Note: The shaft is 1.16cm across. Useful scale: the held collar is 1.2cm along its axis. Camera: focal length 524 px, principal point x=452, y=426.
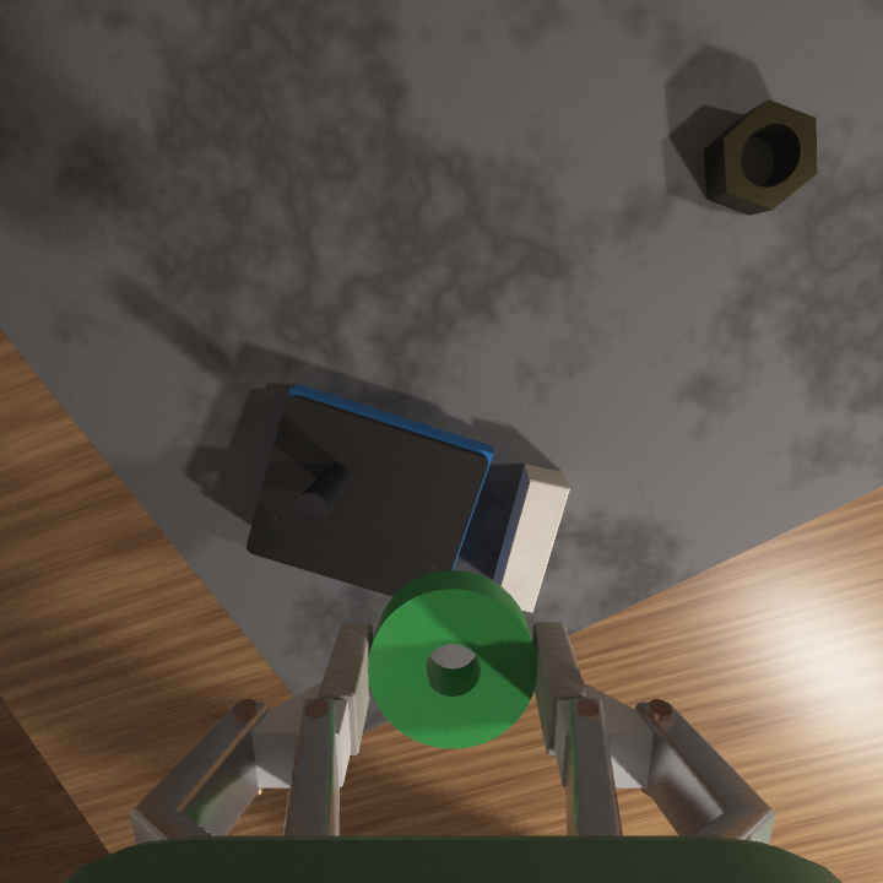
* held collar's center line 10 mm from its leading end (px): x=452, y=665
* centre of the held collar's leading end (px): x=452, y=644
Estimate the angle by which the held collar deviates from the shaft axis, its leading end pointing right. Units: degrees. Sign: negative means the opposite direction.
1
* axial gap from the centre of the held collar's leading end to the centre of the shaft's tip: 43 mm
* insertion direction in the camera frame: [0.00, -0.17, 0.99]
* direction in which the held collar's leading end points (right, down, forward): [0.00, -0.11, 0.99]
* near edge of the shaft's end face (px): x=315, y=493
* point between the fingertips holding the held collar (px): x=452, y=649
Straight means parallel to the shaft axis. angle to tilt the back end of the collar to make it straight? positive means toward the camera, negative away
-3°
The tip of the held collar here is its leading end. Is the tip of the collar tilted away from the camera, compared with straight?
Yes
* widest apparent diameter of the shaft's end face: 33 px
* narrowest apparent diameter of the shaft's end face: 31 px
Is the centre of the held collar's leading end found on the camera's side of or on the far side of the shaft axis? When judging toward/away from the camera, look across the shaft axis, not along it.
far side
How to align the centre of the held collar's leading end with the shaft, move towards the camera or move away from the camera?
towards
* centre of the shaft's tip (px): x=310, y=508
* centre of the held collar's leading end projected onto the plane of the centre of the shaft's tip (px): x=452, y=575
